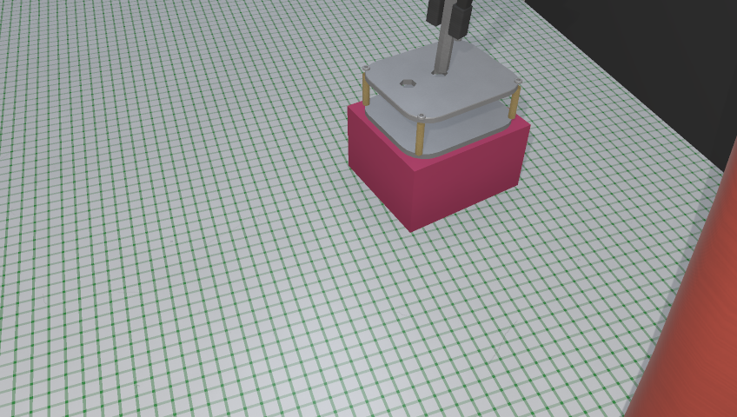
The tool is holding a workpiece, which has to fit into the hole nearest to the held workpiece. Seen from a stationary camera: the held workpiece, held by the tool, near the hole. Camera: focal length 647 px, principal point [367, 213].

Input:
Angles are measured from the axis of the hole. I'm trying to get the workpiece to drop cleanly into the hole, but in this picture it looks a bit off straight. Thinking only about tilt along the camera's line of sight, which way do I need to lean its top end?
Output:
Away from the camera
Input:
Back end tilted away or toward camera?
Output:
toward
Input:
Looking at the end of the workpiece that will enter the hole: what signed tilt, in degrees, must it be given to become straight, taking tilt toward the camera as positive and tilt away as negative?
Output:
5°
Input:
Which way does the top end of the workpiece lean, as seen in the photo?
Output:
Right
